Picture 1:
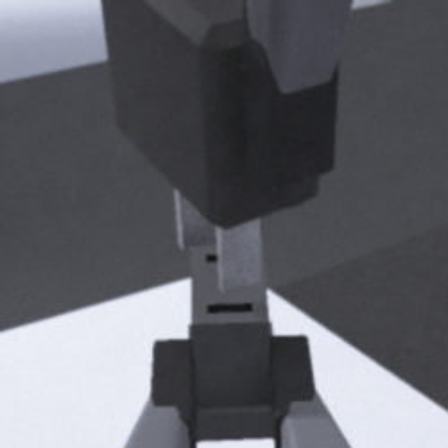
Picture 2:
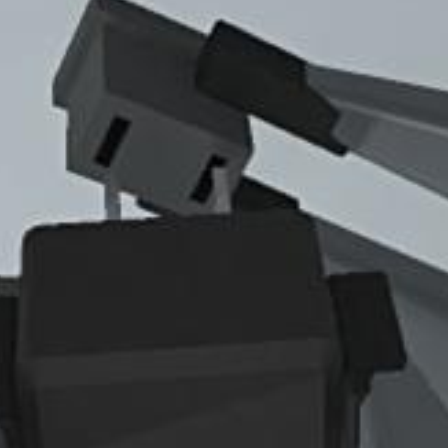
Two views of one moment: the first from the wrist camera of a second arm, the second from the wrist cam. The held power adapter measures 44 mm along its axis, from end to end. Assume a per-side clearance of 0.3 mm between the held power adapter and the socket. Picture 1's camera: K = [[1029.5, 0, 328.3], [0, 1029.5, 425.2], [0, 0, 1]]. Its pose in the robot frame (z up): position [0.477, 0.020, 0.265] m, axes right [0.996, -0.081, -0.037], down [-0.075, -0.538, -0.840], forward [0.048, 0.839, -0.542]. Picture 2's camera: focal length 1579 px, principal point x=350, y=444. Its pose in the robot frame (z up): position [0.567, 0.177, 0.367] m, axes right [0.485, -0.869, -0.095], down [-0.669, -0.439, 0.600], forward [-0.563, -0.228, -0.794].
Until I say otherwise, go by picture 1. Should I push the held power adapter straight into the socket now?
No. Twist the held power adapter 28 degrees clockwise, as seen from its rear end. Move the held power adapter 1.3 mm right and 1.1 mm to the far side. Then slide it straight in.
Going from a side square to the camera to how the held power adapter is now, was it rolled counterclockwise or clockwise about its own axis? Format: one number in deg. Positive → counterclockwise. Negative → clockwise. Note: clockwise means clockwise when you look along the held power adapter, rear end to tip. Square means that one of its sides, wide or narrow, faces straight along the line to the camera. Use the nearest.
27
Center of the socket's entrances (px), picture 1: x=228, y=282
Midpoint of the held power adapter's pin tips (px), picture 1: x=219, y=264
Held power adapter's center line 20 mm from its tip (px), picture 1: x=213, y=147
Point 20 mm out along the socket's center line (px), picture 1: x=224, y=170
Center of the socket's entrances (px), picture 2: x=160, y=161
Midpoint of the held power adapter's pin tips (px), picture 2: x=166, y=191
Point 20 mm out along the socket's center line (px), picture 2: x=167, y=252
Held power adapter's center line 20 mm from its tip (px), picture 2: x=174, y=287
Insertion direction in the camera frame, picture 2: [-0.13, -0.65, 0.75]
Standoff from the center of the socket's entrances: 4.3 mm
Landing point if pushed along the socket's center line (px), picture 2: x=165, y=173
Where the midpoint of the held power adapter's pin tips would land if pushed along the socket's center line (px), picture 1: x=220, y=287
